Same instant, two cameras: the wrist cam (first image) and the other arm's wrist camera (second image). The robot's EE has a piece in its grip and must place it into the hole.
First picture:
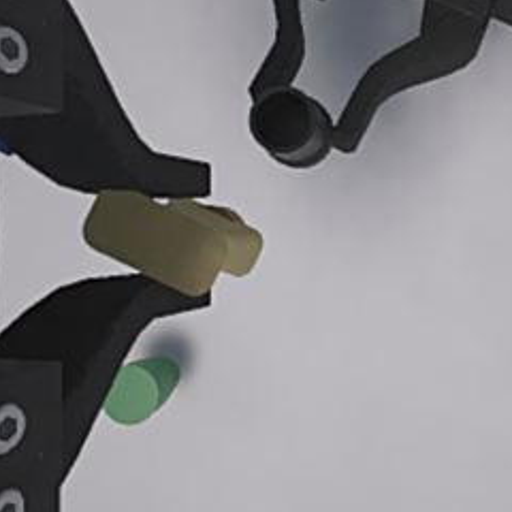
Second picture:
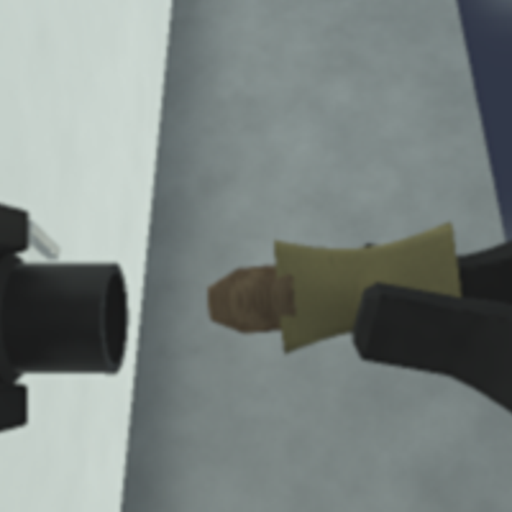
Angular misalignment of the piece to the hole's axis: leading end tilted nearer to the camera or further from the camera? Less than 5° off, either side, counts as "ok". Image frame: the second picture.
ok

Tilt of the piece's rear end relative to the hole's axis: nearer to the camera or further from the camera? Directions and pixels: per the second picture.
Nearer

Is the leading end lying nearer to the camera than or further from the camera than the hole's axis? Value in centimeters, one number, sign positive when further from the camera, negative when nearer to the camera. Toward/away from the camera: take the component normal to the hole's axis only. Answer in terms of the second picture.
3.12

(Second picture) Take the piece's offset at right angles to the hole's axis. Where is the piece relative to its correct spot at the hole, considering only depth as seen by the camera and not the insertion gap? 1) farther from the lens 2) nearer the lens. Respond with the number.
1
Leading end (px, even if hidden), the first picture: (224, 234)
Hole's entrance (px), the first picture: (282, 119)
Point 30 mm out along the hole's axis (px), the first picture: (248, 92)
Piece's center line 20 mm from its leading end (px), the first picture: (201, 236)
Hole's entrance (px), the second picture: (116, 318)
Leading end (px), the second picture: (210, 304)
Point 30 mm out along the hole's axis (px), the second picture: (308, 318)
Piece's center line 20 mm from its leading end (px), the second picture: (311, 294)
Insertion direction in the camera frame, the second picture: [-1.00, 0.00, 0.09]
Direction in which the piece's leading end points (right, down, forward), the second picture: [-0.99, 0.09, 0.12]
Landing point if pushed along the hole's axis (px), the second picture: (154, 304)
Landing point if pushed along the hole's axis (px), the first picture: (239, 234)
